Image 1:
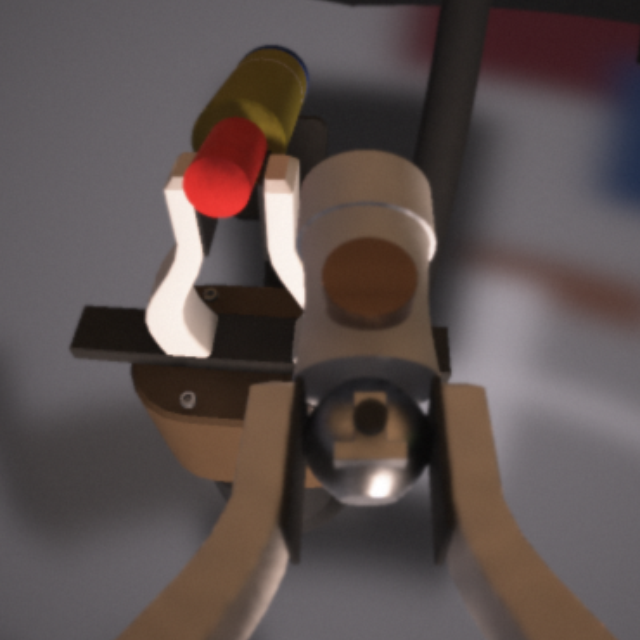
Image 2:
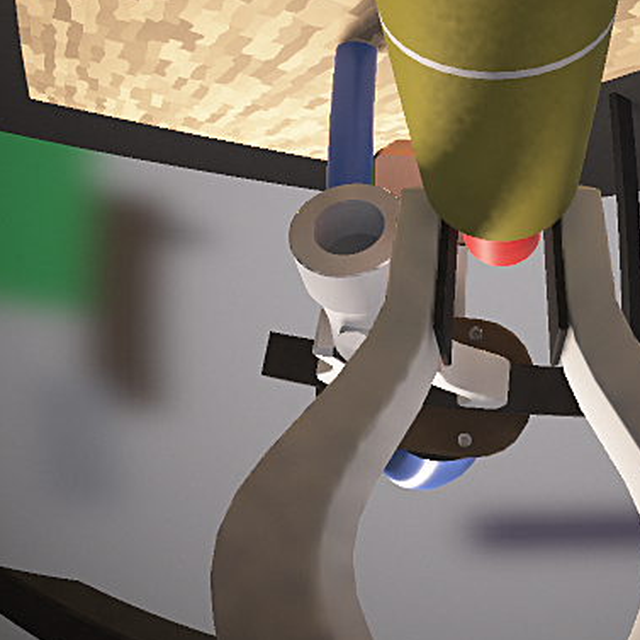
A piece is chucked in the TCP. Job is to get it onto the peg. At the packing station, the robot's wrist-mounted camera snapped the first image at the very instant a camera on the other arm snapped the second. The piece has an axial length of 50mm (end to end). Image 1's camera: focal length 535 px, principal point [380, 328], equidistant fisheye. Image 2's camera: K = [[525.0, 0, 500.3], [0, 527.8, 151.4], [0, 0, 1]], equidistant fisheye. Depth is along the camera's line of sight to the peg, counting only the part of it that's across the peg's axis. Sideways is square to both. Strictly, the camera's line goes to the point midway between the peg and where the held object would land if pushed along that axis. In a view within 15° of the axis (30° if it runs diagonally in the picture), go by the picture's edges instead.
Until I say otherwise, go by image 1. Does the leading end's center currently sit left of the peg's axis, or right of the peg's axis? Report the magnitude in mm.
Right, 25.7 mm
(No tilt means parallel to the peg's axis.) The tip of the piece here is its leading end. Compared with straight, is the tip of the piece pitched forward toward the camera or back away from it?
The tip is pitched forward toward the camera.
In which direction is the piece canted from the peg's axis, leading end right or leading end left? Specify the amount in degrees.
Left, 6°
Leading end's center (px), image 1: [365, 196]
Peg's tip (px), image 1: [215, 188]
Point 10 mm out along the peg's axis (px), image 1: [201, 217]
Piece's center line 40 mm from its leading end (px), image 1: [367, 426]
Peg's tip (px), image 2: [501, 229]
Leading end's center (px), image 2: [348, 226]
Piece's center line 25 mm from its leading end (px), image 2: [369, 305]
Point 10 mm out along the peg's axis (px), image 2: [502, 252]
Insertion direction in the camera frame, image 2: [-0.01, -0.54, -0.84]
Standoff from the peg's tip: 3.3 mm
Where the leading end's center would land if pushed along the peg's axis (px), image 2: [343, 217]
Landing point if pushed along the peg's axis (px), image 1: [365, 187]
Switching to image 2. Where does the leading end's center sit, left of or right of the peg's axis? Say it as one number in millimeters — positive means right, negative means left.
-24.2
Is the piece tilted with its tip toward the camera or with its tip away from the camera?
It's tilted 15° with its tip away from the camera.
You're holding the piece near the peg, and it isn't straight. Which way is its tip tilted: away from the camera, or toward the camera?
away
